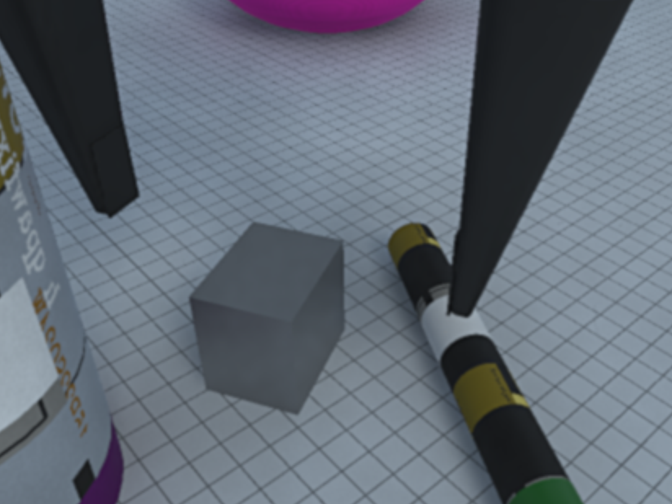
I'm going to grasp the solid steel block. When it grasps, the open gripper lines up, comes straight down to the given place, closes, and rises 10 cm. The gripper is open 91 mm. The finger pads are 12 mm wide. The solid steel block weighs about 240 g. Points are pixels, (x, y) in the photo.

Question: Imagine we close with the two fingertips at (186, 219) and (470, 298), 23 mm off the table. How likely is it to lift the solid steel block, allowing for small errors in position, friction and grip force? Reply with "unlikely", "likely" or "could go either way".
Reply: could go either way
